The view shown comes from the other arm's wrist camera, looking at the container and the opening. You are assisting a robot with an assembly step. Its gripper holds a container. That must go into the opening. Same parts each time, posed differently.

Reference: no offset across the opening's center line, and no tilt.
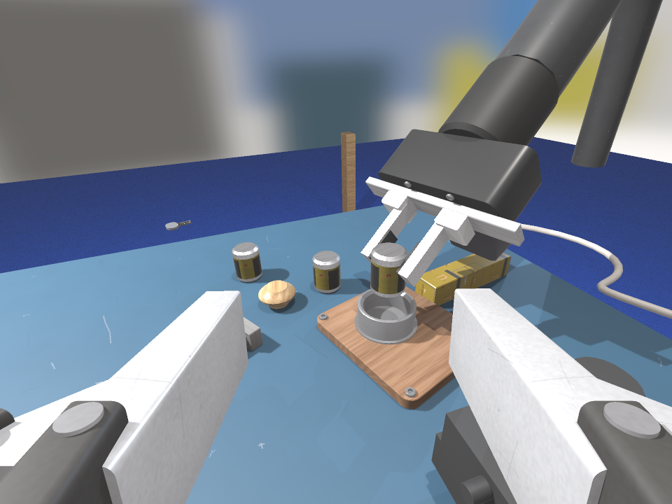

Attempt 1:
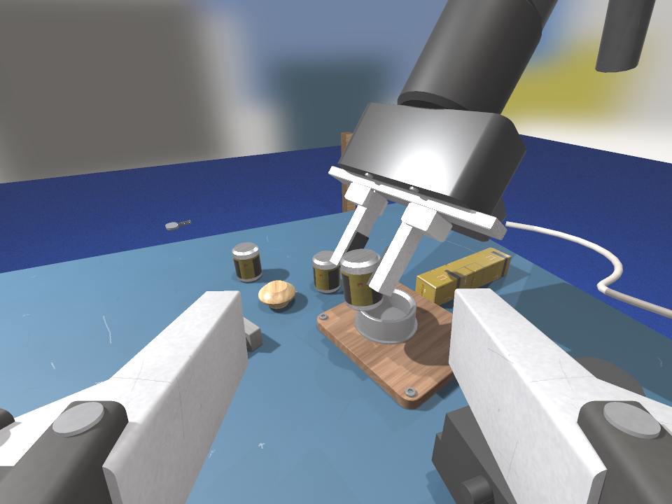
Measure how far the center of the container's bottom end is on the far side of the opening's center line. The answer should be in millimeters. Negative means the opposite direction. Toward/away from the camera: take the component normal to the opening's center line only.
-27

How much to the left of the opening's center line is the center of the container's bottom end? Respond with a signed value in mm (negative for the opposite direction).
14

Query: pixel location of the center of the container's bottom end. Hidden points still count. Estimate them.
(364, 302)

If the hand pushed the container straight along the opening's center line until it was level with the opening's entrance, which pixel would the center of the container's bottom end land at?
(363, 327)

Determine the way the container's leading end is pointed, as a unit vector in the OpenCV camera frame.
[0.11, 0.91, 0.39]

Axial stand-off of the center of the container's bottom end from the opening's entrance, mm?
20 mm

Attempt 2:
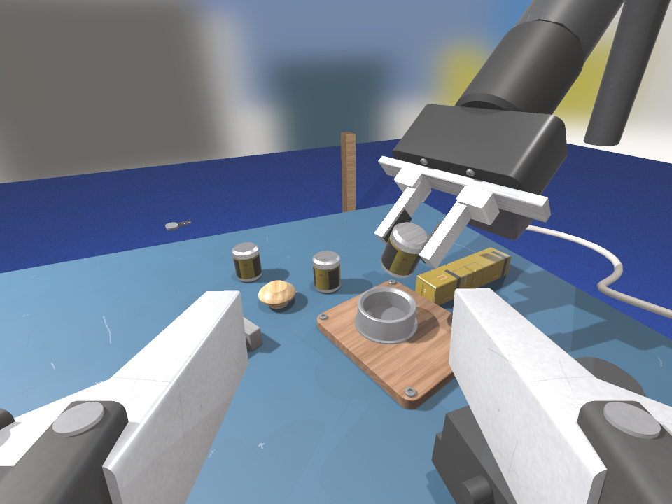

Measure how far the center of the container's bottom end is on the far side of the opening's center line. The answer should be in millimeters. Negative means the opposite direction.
5

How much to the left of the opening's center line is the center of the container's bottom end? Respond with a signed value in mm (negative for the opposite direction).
-5

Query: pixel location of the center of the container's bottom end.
(396, 266)

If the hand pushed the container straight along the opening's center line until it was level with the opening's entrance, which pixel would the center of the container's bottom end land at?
(394, 299)

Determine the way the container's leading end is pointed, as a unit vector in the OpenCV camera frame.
[-0.19, 0.69, 0.70]

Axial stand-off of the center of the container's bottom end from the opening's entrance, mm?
27 mm

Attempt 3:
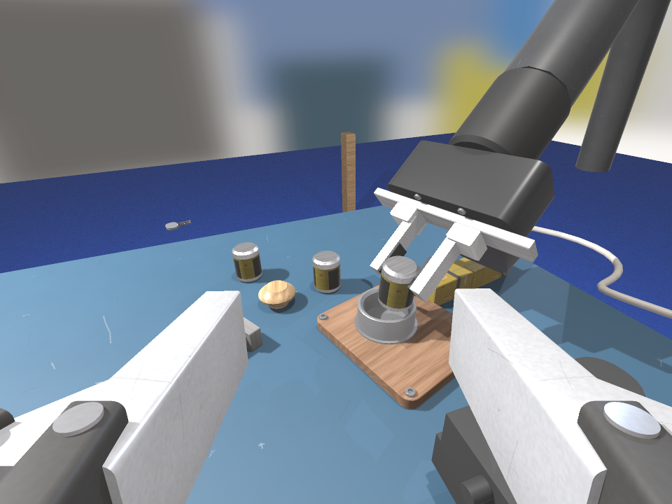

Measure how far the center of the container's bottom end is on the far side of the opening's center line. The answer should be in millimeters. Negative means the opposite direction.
-4

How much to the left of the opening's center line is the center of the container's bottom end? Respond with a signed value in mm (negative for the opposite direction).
-5

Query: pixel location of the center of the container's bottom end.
(394, 301)

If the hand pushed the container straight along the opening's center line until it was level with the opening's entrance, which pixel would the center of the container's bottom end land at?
(394, 306)

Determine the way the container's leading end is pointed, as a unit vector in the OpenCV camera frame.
[-0.04, 0.83, 0.56]

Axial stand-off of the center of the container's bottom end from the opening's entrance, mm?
4 mm

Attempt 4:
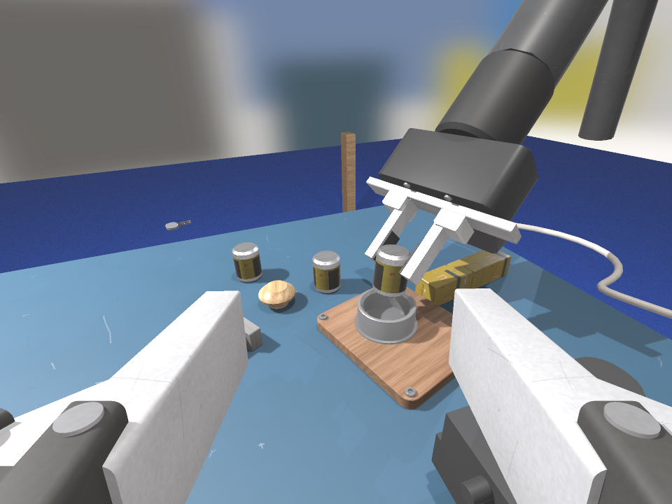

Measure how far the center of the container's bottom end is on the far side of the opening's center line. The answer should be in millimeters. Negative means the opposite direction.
7

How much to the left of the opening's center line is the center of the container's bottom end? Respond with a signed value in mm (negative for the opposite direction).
-1

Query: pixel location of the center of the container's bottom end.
(388, 290)

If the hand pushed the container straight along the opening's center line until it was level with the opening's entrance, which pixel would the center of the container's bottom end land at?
(388, 297)

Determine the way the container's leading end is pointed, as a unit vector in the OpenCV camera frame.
[-0.06, 0.91, 0.41]

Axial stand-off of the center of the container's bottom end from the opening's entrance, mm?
6 mm

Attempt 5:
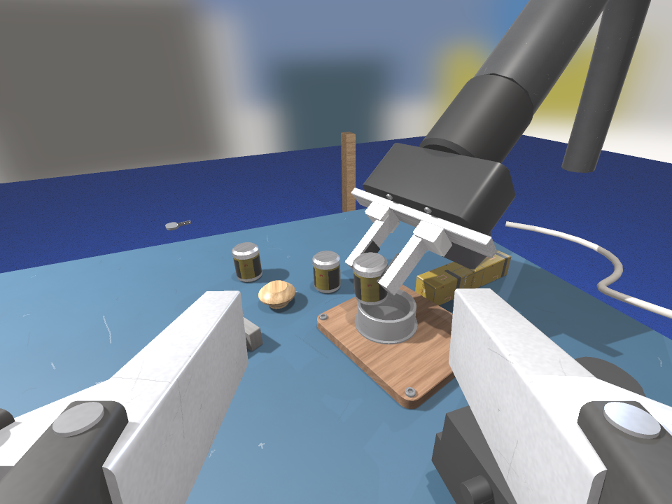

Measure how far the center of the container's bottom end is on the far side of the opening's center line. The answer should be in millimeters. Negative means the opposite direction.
5

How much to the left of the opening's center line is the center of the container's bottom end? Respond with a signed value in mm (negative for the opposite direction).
11

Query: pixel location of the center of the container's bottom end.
(371, 296)

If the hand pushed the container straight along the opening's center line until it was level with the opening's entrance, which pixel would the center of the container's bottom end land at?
(371, 297)

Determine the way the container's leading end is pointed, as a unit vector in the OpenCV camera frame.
[0.08, 0.85, 0.52]

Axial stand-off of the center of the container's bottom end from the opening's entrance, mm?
1 mm

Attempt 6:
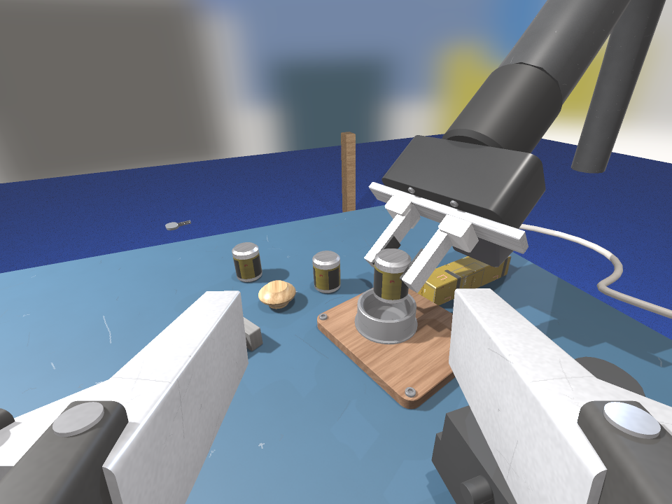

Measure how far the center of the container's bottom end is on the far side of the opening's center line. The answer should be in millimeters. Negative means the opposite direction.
-2

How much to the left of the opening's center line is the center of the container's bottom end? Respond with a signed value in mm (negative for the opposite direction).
-2

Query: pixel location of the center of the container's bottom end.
(390, 295)

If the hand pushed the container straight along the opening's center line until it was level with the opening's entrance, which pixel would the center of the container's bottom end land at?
(389, 304)

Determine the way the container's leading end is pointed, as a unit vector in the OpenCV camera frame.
[0.02, 0.88, 0.48]

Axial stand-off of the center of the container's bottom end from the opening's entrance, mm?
8 mm

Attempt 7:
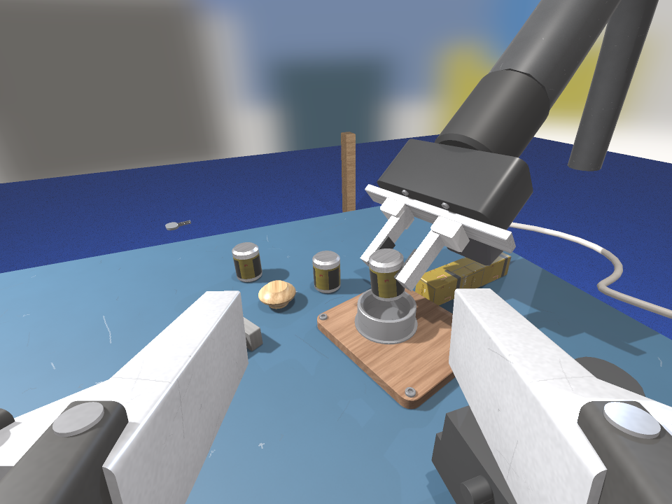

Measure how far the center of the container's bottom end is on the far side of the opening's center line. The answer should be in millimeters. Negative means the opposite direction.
7

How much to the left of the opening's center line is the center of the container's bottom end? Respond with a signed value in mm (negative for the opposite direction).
-1

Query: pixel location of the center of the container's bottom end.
(388, 293)

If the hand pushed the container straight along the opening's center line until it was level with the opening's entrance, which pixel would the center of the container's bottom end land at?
(388, 297)

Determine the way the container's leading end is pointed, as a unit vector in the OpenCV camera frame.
[0.13, 0.86, 0.49]

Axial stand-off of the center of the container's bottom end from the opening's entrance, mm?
3 mm
